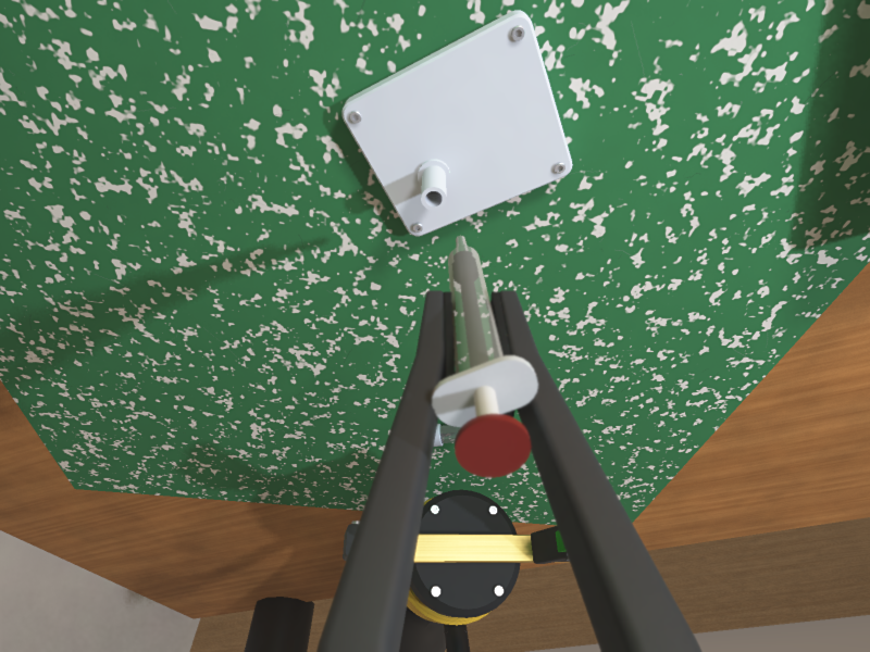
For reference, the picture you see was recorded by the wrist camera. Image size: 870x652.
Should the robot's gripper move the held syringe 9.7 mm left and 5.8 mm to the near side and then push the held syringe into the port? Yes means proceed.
No. Swing the held syringe's tail end 14° to the far side, pivoting on its tip. Then make that move, and slide it straight in.
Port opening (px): (433, 199)
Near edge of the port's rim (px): (433, 191)
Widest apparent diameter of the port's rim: 17 px
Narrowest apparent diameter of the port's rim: 16 px
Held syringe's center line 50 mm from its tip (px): (469, 295)
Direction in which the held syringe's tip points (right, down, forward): [0.00, -0.47, 0.88]
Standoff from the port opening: 21.6 mm
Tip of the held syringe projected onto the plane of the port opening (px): (458, 211)
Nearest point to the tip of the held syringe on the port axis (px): (433, 227)
